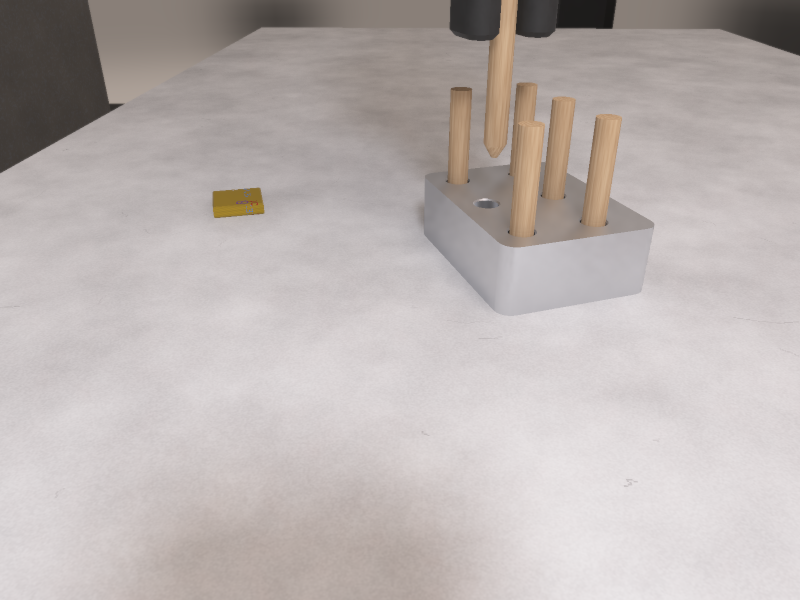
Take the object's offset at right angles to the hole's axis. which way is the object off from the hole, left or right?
right

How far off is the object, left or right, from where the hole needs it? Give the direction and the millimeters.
1.7 mm right

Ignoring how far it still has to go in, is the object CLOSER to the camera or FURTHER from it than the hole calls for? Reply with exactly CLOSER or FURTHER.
CLOSER
